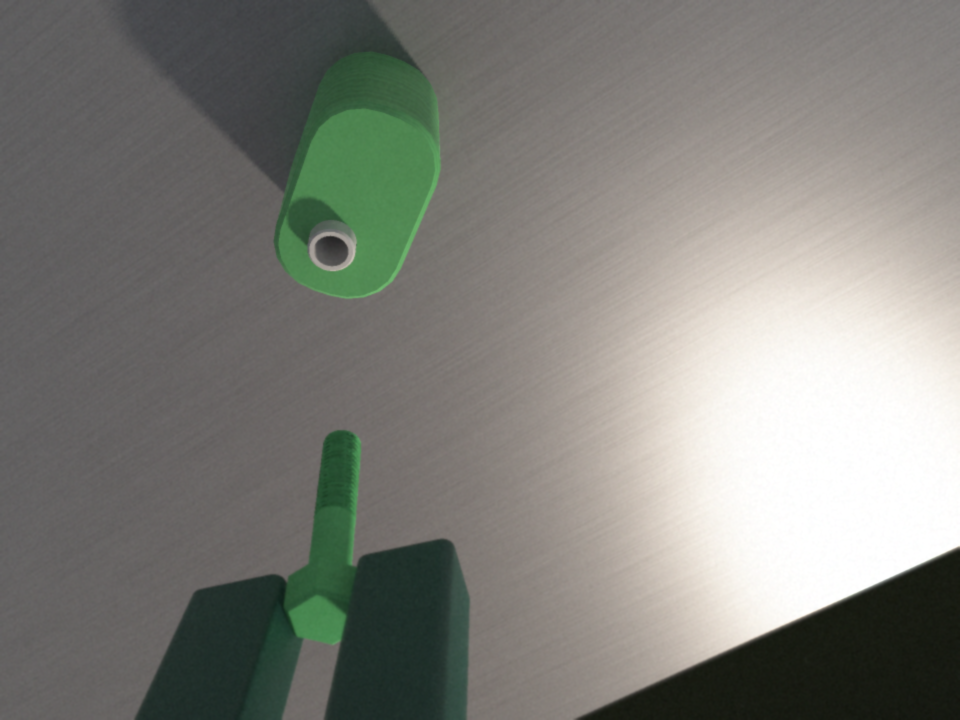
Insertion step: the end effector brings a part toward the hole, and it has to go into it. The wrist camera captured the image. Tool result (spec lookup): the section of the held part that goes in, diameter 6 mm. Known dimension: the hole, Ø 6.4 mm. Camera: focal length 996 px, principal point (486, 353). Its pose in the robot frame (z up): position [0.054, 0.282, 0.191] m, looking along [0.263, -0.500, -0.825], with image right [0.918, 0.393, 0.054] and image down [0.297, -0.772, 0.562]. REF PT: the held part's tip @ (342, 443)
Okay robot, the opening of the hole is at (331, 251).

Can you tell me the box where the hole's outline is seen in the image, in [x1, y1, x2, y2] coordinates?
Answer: [313, 235, 348, 266]
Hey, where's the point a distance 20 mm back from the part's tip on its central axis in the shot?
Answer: (333, 535)
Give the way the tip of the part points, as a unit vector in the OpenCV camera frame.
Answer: [-0.05, -0.56, 0.83]
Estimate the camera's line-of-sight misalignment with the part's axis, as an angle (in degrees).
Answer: 40
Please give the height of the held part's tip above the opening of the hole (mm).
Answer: 43.4
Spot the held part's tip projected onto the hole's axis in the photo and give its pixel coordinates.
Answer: (309, 389)
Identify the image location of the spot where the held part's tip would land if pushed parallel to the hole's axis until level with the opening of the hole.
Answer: (357, 299)
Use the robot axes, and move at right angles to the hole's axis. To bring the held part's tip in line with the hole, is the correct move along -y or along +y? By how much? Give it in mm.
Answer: 8.1 mm +y
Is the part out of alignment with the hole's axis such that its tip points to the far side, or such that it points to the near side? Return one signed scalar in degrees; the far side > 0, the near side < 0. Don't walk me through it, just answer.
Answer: 0
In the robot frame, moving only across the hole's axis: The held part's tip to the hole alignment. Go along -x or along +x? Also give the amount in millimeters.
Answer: 7.9 mm -x
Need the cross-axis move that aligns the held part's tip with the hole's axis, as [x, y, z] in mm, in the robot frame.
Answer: [-7.9, 8.1, 0.0]
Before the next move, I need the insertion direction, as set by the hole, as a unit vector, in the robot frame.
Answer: [0.00, 0.00, -1.00]
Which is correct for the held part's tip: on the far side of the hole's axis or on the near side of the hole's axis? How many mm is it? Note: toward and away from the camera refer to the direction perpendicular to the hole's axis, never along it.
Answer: 9.6 mm to the far side
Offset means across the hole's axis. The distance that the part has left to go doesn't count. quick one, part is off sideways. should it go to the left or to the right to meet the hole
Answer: to the left
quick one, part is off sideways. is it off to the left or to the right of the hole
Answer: to the right
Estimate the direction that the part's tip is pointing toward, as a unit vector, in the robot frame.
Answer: [0.00, 0.00, -1.00]
